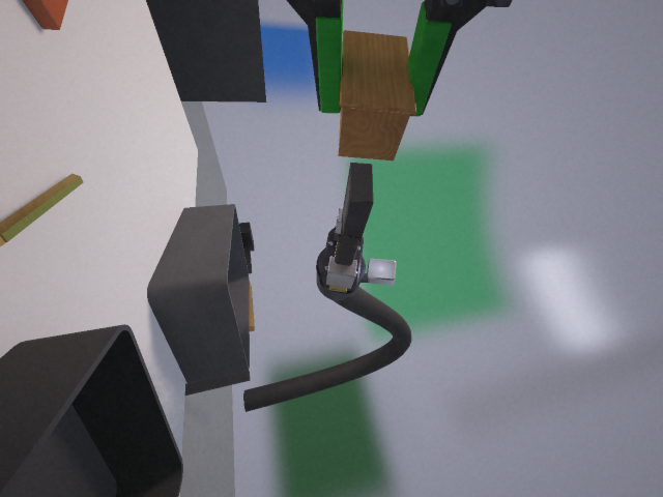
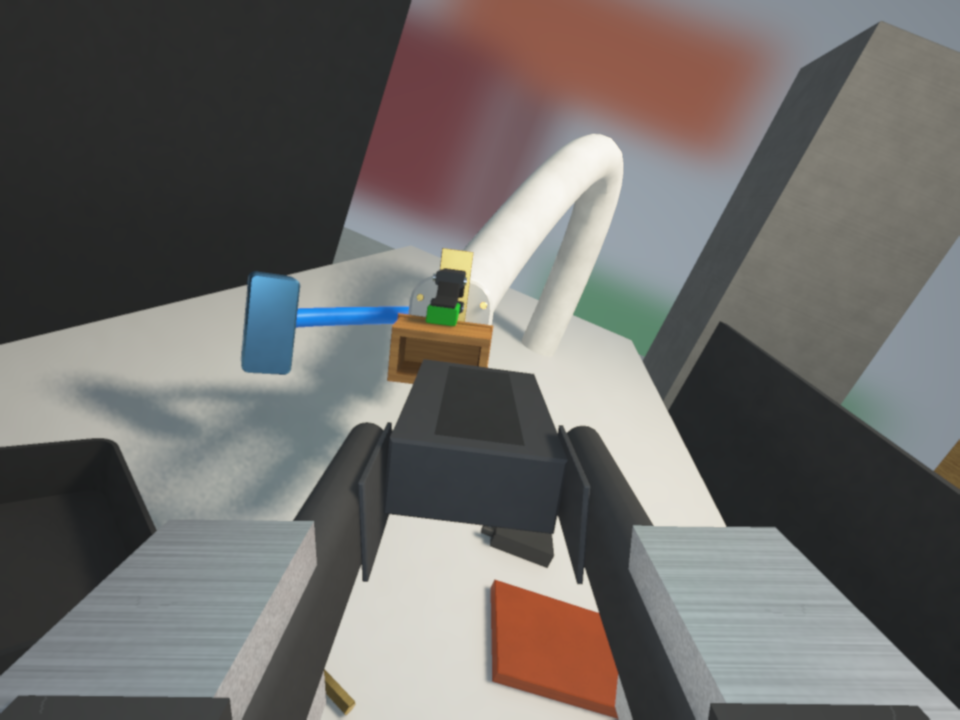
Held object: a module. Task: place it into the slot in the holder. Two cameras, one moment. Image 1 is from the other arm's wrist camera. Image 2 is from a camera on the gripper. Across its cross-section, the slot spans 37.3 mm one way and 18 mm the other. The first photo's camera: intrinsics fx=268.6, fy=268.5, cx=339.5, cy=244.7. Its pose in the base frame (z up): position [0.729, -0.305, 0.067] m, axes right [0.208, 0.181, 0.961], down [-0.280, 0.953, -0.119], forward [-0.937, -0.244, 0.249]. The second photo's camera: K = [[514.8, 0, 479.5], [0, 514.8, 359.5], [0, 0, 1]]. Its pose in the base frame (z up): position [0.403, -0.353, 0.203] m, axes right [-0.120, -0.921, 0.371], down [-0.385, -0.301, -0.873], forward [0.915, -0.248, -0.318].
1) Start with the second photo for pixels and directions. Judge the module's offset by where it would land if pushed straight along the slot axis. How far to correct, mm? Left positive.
17 mm
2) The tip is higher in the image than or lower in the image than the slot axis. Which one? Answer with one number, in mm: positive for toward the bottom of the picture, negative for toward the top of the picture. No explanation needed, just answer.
-6
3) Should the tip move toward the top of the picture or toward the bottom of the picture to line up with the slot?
Down
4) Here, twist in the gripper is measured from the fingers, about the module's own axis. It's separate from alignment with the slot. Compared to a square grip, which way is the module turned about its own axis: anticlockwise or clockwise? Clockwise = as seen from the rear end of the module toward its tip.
Clockwise
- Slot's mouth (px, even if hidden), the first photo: (365, 124)
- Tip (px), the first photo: (361, 181)
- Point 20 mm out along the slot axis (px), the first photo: (359, 153)
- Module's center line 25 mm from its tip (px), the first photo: (357, 200)
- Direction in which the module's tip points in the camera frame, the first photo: [0.08, -0.42, -0.90]
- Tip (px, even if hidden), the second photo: (475, 390)
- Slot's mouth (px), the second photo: (438, 360)
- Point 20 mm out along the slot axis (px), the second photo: (435, 371)
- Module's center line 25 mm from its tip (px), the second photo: (475, 416)
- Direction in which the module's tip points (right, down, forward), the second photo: [0.00, -0.24, 0.97]
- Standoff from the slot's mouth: 65 mm
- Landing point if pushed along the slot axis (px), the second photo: (476, 348)
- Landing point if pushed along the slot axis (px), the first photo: (380, 103)
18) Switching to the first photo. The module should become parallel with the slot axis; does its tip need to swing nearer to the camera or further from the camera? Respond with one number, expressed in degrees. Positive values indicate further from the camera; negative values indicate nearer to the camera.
0
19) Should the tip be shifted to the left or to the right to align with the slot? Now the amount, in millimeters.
Left, 5 mm
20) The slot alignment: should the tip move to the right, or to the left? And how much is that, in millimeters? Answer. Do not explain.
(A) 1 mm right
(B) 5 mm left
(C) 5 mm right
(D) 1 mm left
B
